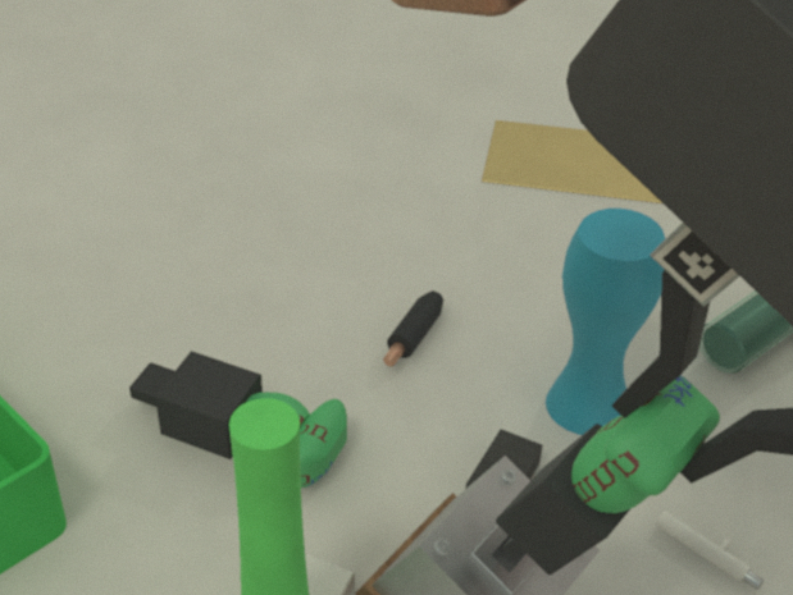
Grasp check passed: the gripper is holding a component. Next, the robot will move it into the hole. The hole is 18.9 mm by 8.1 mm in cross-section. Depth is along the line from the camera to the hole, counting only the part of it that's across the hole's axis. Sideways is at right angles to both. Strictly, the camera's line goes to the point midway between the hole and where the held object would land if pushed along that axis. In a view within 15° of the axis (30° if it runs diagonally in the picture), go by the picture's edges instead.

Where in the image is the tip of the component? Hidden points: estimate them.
(522, 538)
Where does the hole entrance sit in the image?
(516, 545)
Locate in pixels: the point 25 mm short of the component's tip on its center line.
(560, 510)
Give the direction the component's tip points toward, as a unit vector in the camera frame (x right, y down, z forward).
[-0.30, 0.46, 0.83]
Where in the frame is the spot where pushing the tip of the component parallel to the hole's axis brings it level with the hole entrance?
(515, 543)
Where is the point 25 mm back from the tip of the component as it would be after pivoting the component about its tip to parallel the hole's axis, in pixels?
(561, 510)
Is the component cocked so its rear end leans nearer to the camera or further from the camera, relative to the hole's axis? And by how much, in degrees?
0°
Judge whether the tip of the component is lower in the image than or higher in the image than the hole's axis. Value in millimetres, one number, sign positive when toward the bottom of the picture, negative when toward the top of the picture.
-0.8
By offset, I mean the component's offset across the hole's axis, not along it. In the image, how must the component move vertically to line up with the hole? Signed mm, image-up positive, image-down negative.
-0.8 mm
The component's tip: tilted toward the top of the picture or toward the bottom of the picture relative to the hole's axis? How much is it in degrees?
Down, 1°
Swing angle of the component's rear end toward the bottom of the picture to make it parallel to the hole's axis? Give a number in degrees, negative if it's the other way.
+1
